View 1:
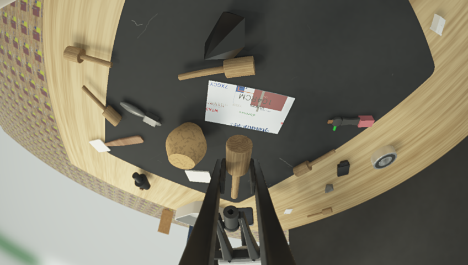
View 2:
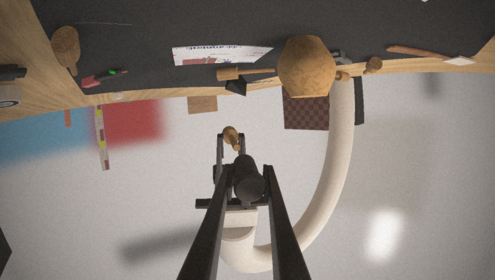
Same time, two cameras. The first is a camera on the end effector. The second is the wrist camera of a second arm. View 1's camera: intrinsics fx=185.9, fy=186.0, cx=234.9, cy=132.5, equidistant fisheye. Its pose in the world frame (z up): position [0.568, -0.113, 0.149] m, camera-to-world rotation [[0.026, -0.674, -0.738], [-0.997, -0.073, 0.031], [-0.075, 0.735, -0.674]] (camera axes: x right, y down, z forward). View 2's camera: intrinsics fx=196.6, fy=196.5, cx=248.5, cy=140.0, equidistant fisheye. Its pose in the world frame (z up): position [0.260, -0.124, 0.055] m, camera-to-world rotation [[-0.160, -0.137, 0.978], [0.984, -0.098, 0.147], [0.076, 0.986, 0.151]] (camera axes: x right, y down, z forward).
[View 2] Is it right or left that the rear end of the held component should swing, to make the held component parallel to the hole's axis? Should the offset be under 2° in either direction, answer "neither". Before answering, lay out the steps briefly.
Leading end at (236, 147)
50 mm back along its center line: (230, 136)
If it were straight, that would be at (233, 131)
The difference has a component of 3.7 px left
At about 0.96 px/mm, that's 3.7 / 0.96 = 3.9 mm
Its rear end leans asin(3.9 / 50) = 4° that way, so its leading end points right
Answer: right

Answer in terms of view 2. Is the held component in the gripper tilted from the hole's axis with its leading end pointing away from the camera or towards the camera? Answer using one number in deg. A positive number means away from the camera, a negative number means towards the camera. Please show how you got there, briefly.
Leading end at (236, 147)
50 mm back along its center line: (230, 136)
If it were straight, that would be at (233, 131)
The difference has a component of 3.7 px away from the camera
At about 0.93 px/mm, that's 3.7 / 0.93 = 4.0 mm
Its rear end leans asin(4.0 / 50) = 5° that way, so its leading end points towards the camera
Answer: -5

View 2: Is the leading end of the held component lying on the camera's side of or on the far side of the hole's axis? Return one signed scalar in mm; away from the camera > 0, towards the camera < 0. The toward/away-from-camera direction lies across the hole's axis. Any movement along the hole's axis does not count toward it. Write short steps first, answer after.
Leading end at (236, 147), hole at (244, 164)
Gap along the axis ≈ 22.7 mm
Pushed straight in, it lands at (238, 159)
Its miss has a component of 6.0 px towards the camera
Scale that way ≈ 1.32 px/mm
Offset = 6.0 / 1.32 = 4.5 mm
Answer: -4.5
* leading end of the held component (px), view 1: (234, 196)
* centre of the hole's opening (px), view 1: (230, 211)
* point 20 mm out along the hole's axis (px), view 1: (230, 201)
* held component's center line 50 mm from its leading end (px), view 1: (237, 162)
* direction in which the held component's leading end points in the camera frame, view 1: [-0.05, 0.73, 0.68]
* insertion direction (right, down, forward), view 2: [0.12, 0.30, -0.95]
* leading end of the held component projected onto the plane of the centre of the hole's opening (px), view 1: (234, 208)
